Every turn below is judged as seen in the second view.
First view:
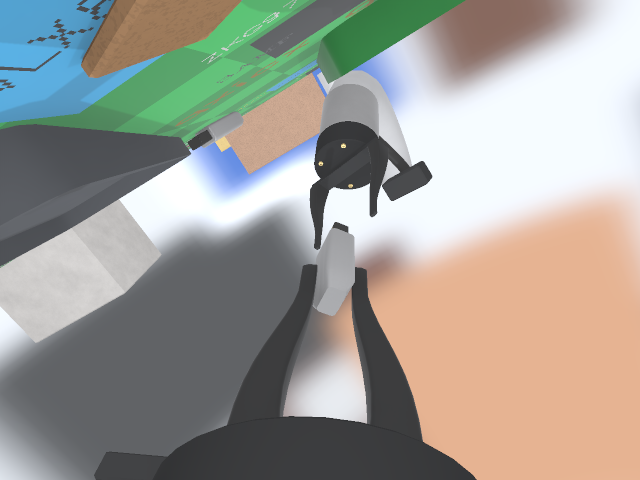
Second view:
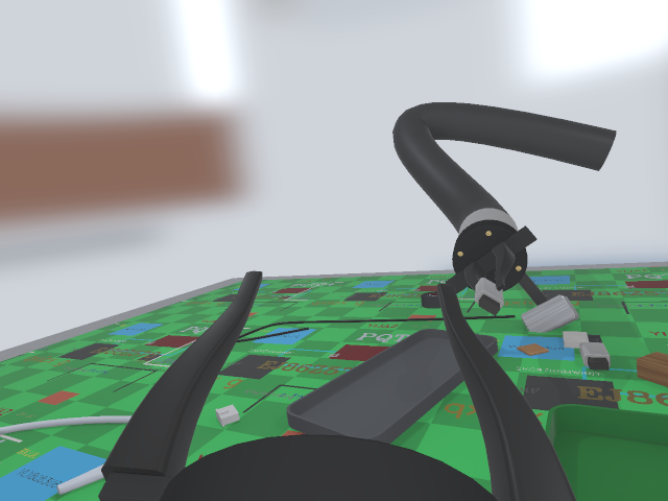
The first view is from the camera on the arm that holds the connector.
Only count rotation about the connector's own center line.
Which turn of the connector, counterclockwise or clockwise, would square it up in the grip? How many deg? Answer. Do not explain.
20° clockwise
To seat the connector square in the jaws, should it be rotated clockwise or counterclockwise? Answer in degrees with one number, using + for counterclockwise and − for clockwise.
-20
